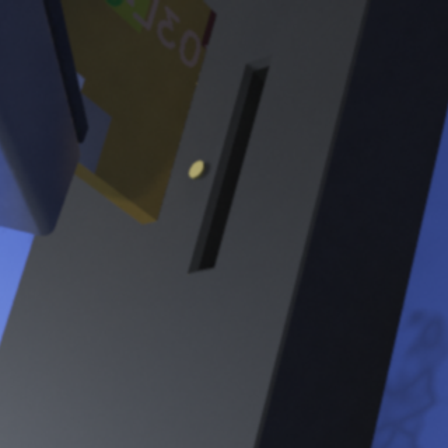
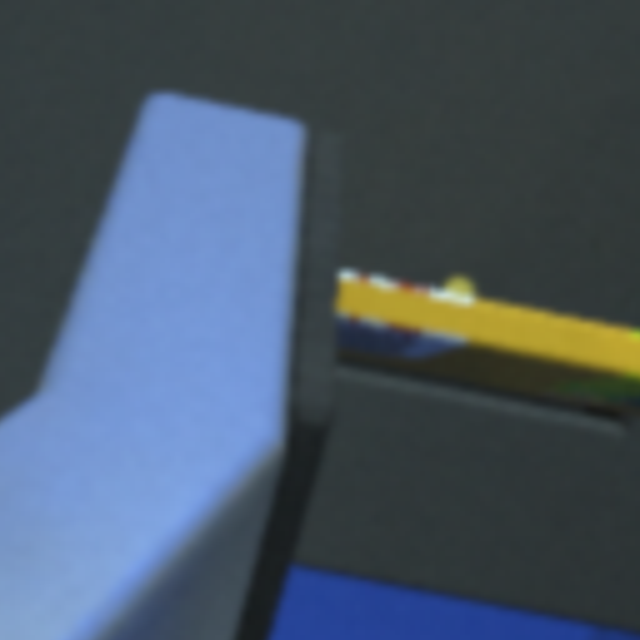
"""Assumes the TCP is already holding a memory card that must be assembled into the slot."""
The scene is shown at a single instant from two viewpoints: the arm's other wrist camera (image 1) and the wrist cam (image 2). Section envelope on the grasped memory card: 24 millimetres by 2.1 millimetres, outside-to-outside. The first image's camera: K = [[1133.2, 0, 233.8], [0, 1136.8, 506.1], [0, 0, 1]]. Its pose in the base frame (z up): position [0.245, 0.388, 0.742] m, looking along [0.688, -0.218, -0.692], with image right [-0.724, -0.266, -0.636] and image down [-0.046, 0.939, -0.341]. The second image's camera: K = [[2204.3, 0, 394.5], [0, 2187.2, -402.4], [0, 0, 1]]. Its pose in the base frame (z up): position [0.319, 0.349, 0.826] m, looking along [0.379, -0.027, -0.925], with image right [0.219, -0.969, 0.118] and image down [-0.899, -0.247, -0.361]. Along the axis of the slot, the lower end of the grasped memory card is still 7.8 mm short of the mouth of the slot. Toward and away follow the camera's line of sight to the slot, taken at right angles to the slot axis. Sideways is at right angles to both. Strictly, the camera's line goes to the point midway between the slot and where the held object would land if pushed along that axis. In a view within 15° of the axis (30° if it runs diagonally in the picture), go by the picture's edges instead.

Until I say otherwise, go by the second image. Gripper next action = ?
It's lined up and straight, so push it straight in.
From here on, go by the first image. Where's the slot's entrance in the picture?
(230, 162)
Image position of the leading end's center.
(181, 118)
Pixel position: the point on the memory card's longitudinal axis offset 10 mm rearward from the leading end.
(110, 57)
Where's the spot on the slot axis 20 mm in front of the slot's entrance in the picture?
(93, 43)
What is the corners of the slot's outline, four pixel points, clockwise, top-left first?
(249, 67), (266, 61), (210, 264), (193, 267)
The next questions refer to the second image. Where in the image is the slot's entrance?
(445, 367)
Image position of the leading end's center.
(465, 363)
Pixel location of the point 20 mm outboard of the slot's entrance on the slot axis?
(493, 355)
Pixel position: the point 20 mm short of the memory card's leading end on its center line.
(518, 349)
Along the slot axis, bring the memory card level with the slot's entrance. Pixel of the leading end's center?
(447, 367)
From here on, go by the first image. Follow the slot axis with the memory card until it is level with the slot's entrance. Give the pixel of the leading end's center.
(231, 161)
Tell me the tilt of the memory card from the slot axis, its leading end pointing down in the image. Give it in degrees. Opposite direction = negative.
0
